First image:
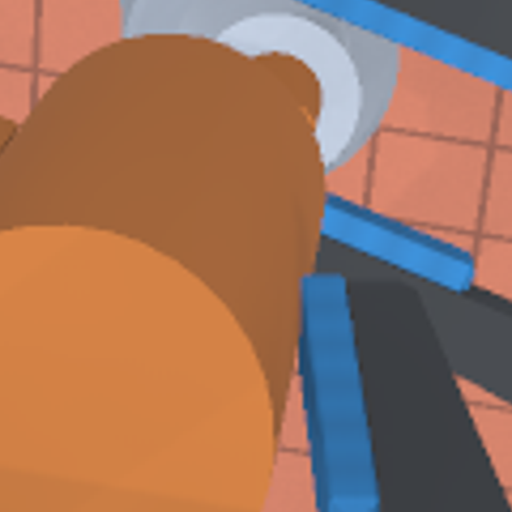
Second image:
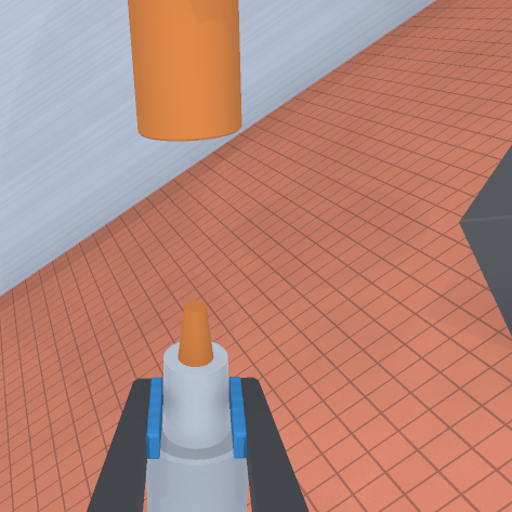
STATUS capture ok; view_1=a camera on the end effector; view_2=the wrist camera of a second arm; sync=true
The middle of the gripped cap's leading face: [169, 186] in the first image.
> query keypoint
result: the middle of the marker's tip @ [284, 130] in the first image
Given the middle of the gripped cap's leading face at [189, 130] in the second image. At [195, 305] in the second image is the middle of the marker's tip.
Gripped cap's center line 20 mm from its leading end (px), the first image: [124, 290]
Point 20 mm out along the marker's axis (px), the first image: [309, 212]
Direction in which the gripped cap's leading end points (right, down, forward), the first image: [0.12, -0.11, 0.99]
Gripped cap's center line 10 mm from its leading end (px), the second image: [186, 56]
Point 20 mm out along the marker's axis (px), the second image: [193, 179]
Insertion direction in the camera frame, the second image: [0.01, 0.87, 0.49]
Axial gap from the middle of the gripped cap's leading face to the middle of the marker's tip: 2.45 cm
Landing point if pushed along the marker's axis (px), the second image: [191, 282]
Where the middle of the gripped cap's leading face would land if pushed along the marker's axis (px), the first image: [158, 89]
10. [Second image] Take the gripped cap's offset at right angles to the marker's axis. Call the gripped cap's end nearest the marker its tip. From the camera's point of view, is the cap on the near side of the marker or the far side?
The far side.
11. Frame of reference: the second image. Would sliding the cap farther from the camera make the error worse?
Yes
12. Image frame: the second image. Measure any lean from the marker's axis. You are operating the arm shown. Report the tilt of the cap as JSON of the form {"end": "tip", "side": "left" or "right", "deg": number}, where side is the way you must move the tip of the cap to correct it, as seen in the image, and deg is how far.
{"end": "tip", "side": "left", "deg": 2}
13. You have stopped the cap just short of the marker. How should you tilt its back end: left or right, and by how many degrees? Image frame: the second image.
Right, 2°
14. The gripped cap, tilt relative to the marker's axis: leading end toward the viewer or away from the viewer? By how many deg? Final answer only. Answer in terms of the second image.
6 degrees toward
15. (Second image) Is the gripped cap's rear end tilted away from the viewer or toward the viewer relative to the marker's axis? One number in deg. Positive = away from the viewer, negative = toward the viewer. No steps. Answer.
6
